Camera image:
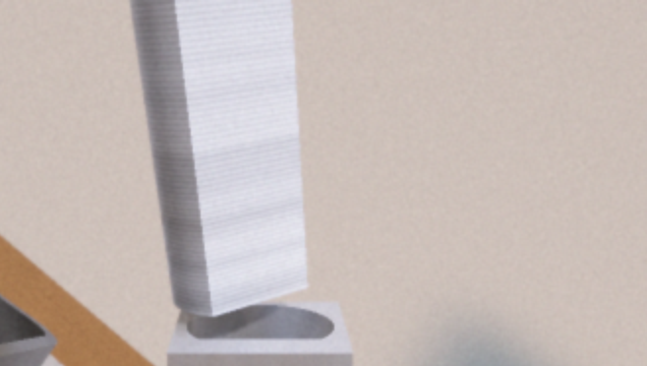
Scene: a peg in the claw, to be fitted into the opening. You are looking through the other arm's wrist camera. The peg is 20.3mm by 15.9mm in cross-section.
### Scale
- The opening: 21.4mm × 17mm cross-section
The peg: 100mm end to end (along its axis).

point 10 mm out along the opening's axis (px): (260, 255)

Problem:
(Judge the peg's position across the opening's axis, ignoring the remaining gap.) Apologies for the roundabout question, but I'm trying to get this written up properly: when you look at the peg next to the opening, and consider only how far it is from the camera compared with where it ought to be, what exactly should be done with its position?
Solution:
Move it closer to the camera
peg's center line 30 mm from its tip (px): (217, 70)
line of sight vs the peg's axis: 72°

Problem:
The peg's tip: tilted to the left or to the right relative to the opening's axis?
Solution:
right

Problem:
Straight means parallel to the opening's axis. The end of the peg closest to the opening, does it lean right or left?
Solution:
It leans right.

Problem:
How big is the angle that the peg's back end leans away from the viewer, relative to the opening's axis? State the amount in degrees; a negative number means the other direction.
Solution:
-3
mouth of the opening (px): (260, 325)

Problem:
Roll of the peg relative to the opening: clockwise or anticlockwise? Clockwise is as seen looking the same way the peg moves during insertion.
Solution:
anticlockwise
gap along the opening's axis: 3.0 mm
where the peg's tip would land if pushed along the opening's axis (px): (240, 312)

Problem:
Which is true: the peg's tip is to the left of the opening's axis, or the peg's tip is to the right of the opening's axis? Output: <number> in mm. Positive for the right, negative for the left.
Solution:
-3.0
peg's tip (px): (240, 292)
